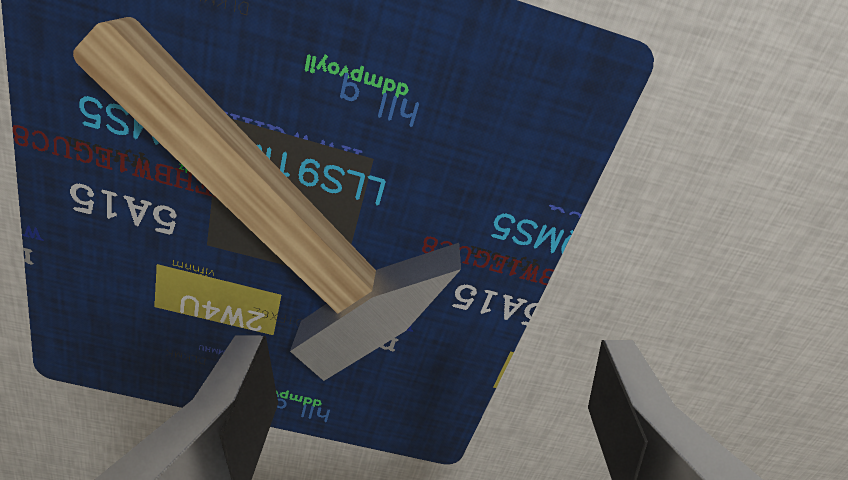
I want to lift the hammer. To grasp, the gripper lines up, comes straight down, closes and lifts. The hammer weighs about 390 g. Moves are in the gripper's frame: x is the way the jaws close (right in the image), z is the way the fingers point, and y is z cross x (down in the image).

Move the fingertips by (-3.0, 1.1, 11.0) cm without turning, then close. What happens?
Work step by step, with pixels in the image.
Open fingertips: (275, 221) and (461, 223)
Their height above the table: 0.8 cm
Way in: a finger hits the hammer at (273, 250).
Answer: A finger hits the hammer on the way in.

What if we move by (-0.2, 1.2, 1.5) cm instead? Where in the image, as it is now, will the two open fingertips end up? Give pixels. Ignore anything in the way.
(284, 366) and (567, 369)
